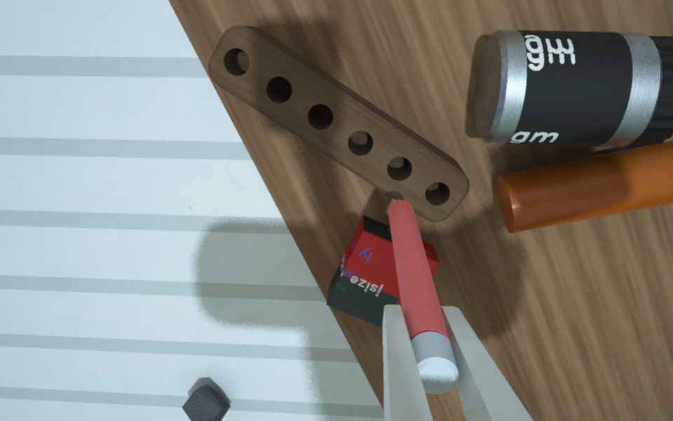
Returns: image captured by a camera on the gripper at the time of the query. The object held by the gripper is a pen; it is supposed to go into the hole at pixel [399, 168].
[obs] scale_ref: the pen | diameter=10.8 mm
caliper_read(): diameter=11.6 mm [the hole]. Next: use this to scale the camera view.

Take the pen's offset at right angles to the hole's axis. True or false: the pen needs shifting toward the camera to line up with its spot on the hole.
True

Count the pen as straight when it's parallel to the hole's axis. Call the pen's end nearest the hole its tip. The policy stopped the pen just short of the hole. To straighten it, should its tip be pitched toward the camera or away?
Its tip should be pitched away from the camera.

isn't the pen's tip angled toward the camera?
yes

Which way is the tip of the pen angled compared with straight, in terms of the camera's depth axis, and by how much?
Toward the camera, 2°

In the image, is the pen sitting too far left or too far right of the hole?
Left

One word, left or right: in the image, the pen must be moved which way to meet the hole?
right

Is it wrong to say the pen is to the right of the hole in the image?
Yes
